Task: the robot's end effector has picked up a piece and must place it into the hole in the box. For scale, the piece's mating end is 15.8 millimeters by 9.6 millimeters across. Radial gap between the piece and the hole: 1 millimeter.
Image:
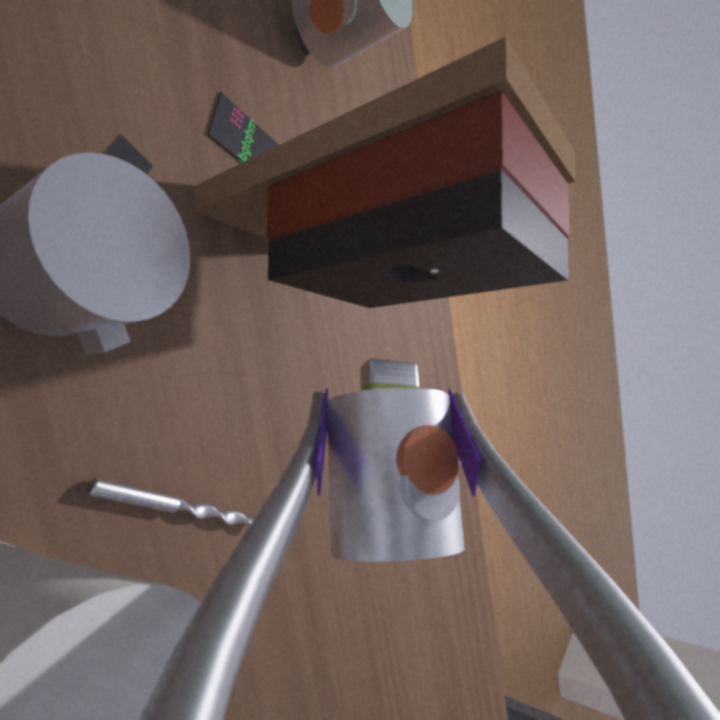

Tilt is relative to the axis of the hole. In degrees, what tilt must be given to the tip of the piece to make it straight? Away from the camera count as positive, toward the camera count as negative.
-10°

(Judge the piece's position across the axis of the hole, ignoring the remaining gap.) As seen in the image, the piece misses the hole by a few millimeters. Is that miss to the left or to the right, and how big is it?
To the left, 6.1 mm

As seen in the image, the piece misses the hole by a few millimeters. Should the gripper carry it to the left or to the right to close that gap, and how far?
To the right, 6.1 mm

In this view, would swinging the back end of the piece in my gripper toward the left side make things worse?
No

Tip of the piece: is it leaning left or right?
Left.

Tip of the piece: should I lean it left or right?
Right.
